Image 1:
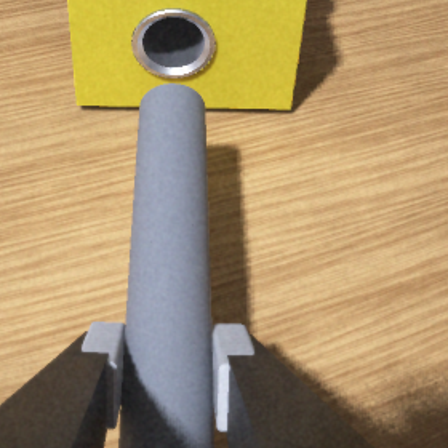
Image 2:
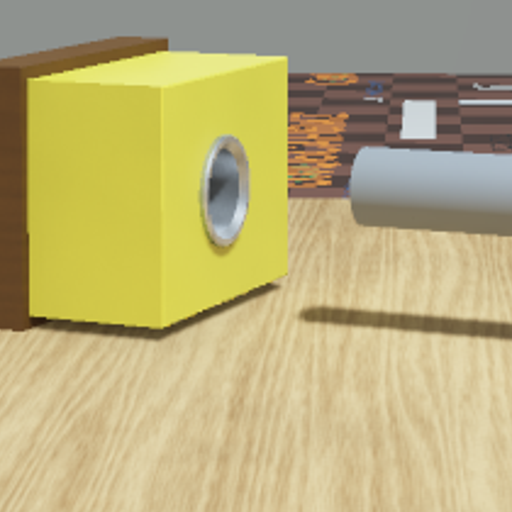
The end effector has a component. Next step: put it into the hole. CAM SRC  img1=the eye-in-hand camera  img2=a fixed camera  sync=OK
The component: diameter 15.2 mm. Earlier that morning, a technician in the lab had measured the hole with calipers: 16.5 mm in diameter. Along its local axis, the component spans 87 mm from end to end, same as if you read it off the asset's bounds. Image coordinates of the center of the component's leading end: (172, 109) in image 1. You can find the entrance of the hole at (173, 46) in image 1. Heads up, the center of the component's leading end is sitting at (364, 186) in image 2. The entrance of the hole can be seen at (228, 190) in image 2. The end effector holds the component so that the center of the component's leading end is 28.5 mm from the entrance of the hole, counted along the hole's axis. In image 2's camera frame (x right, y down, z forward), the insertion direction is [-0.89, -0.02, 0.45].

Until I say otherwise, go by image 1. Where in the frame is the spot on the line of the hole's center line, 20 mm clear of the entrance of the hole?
(172, 94)
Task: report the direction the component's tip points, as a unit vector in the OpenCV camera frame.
[0.01, -0.67, 0.74]
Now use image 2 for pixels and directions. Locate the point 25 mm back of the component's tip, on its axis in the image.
(488, 194)
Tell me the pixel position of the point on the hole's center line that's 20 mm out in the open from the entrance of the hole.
(323, 197)
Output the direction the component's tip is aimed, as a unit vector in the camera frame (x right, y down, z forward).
[-0.89, -0.02, 0.45]
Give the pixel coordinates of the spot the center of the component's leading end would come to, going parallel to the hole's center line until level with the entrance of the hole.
(228, 177)
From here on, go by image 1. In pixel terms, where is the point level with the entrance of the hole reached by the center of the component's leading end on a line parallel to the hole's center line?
(173, 38)
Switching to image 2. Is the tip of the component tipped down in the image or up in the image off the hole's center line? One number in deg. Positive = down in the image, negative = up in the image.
0
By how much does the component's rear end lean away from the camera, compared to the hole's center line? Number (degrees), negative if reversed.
0
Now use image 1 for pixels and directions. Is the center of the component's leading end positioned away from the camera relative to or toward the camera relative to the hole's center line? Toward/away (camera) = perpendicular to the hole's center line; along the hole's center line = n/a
toward
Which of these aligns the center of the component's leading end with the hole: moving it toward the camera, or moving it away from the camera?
away
